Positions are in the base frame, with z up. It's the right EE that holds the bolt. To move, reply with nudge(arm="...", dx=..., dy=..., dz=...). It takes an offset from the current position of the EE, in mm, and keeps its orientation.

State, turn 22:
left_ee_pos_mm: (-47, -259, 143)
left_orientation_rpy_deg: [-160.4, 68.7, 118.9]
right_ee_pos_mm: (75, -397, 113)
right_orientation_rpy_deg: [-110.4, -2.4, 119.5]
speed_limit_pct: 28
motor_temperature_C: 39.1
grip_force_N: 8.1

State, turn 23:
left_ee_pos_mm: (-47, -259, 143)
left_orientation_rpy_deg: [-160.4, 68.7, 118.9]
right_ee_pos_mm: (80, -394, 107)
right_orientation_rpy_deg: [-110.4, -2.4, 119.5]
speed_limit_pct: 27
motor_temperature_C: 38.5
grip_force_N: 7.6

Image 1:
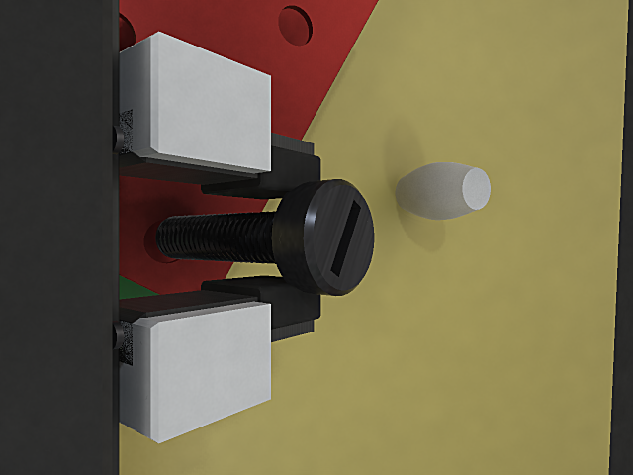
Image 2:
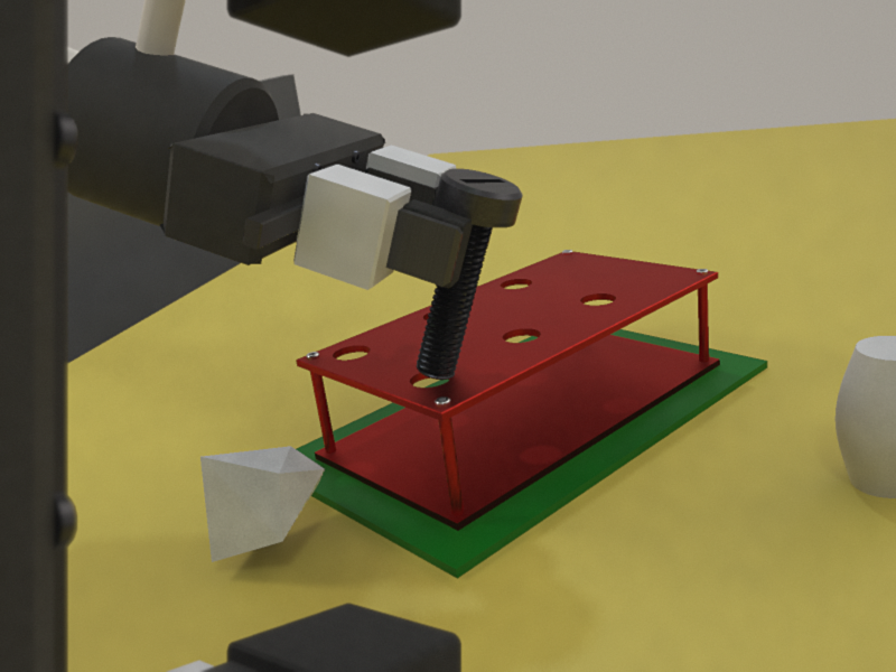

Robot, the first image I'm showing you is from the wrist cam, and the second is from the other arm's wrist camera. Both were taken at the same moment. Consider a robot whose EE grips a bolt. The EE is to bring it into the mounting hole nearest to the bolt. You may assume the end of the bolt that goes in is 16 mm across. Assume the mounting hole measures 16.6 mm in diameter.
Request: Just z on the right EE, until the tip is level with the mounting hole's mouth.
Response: nudge(arm="right", dx=0, dy=0, dz=-3)
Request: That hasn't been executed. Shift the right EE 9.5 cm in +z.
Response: nudge(arm="right", dx=0, dy=0, dz=95)
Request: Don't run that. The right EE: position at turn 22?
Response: (75, -397, 113)
